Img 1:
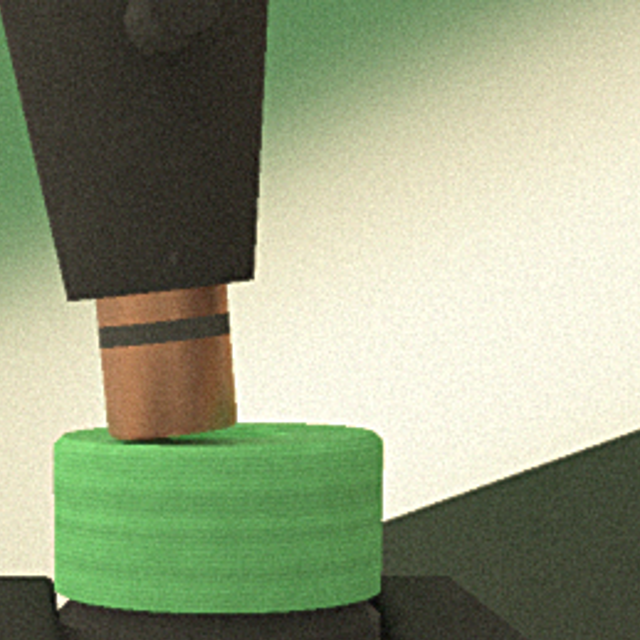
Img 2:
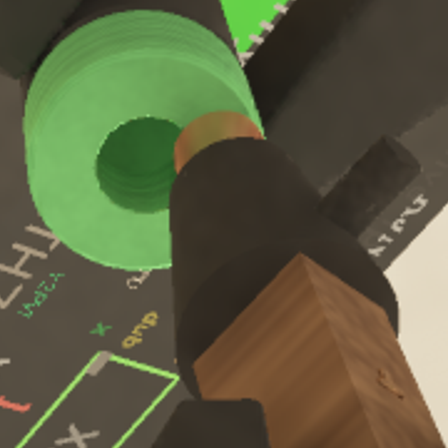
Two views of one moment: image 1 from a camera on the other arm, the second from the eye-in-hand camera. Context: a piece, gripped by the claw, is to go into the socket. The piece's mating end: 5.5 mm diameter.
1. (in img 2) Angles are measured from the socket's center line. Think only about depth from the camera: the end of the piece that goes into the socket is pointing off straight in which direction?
Toward the camera
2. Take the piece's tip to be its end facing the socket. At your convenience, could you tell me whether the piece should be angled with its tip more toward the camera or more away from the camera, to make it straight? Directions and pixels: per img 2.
Away
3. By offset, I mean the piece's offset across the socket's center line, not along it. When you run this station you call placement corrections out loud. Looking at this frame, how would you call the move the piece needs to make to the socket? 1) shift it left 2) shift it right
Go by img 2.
1
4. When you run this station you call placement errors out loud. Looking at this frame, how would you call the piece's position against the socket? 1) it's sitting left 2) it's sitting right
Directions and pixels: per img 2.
2
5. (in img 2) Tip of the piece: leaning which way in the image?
Left
